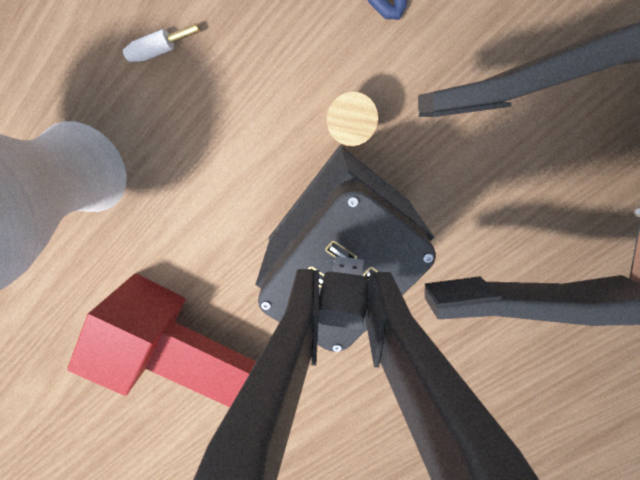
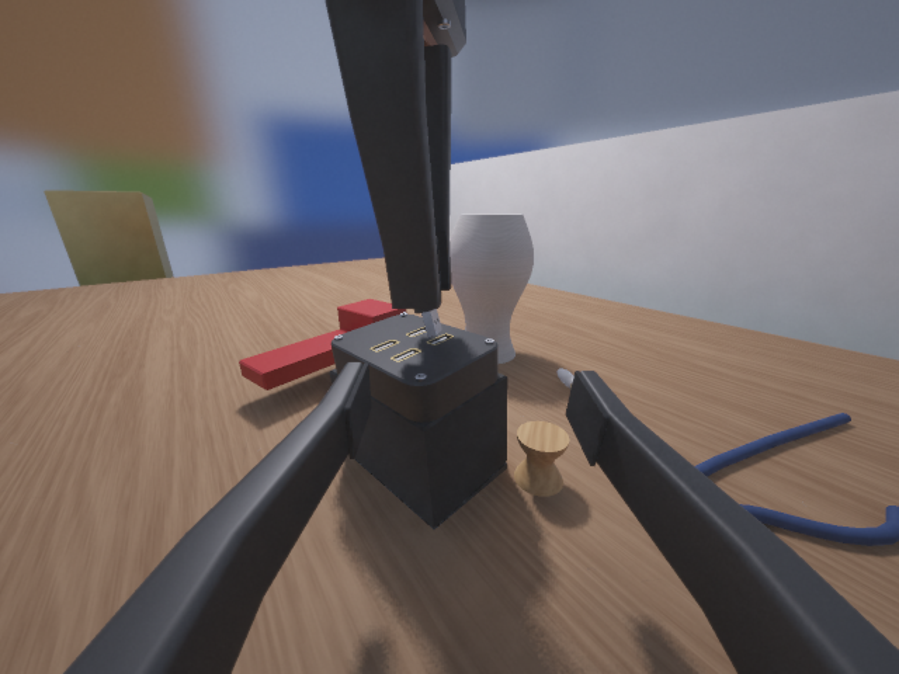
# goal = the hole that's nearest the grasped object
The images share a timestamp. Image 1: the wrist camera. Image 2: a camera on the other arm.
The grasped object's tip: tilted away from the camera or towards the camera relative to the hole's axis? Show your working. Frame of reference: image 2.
If it were straight, the grasped object would be seen about 68° from end-on
It's seen about 80° from end-on
Its tail end leans 80 - 68 = 12° away from the camera, so its tip points towards the camera
=> towards
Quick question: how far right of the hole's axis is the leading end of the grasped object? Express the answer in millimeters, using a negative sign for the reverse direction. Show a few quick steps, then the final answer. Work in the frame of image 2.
Tip at [435, 333], hole at [440, 339]
Gap along the axis ≈ 4.3 mm
Pushed straight in, it lands at [436, 342]
Its miss has a component of 4.6 px left
Scale that way ≈ 2.08 px/mm
Offset = 4.6 / 2.08 = 2.2 mm
=> -2.2
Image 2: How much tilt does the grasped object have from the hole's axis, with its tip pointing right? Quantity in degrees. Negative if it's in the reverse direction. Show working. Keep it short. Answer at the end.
Tip at [435, 333]
10 mm back along its center line: [429, 313]
If it were straight, that would be at [433, 313]
The difference has a component of 4.0 px left
At about 2.16 px/mm, that's 4.0 / 2.16 = 1.9 mm
Its tail end leans asin(1.9 / 10) = 11° that way, so its tip points right
=> +11
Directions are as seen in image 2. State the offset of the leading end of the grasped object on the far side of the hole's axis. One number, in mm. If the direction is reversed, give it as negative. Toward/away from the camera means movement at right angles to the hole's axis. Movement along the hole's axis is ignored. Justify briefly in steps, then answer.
Image 2: tip at [435, 333], hole at [440, 339]
Image 1: tip at [349, 261], hole at [341, 253]
Let g be the gap along the axis, d the offset away from image 2's camera, and s the offset to the right in image 2
s ≈ -2.2 mm
In image 2 it looks 2.8 mm out along the axis: 0.92 g + 0.4 d = 2.8
In image 1 it looks 3.1 mm across the axis (right is positive): -1.0 d - 0.06 s = 3.1
Solving: g = 4.3 mm, d = -3.0 mm
=> -3.0
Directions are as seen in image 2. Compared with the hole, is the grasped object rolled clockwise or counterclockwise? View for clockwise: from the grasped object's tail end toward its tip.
counterclockwise
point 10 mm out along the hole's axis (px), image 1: [342, 264]
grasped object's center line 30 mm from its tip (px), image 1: [340, 316]
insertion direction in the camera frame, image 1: [0.00, -0.43, 0.90]
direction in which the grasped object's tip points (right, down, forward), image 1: [0.17, -0.61, 0.78]
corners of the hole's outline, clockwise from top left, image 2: [427, 342], [445, 334], [452, 336], [434, 344]
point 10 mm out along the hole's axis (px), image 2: [439, 320]
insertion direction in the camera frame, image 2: [0.06, 0.92, 0.39]
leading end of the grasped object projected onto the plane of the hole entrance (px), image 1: [348, 256]
